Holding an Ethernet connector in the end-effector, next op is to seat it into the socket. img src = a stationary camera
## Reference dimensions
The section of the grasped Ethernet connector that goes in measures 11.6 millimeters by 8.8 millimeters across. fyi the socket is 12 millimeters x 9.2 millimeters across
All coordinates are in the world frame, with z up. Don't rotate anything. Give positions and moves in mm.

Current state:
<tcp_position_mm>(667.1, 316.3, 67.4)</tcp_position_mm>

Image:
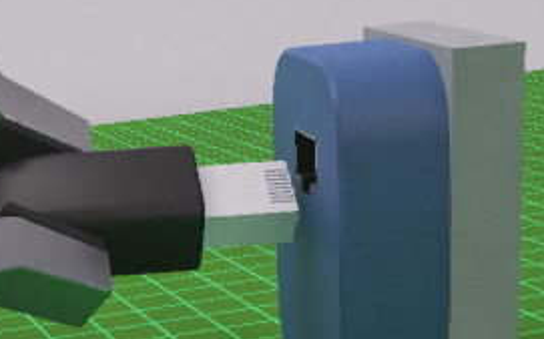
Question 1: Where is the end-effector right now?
(667.1, 316.3, 67.4)
